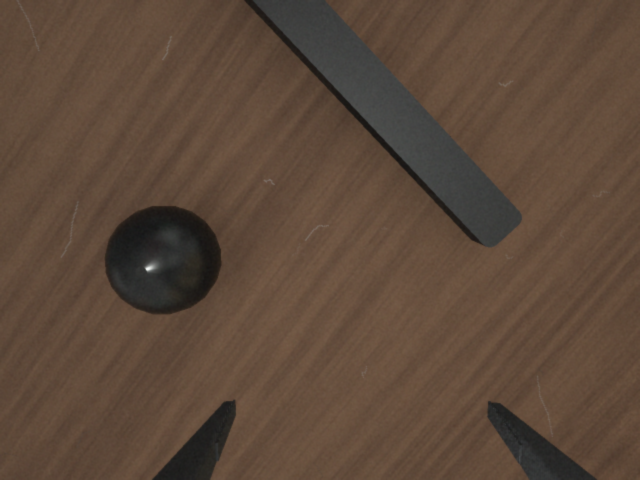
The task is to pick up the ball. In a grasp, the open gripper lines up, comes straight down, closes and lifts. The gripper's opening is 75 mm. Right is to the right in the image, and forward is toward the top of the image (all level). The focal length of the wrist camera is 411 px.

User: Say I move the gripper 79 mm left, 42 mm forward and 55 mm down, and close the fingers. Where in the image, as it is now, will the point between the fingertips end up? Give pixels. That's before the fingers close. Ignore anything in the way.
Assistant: [162, 241]

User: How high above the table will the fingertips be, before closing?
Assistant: 13 mm

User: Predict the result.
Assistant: It's held firmly, and lifts cleanly.
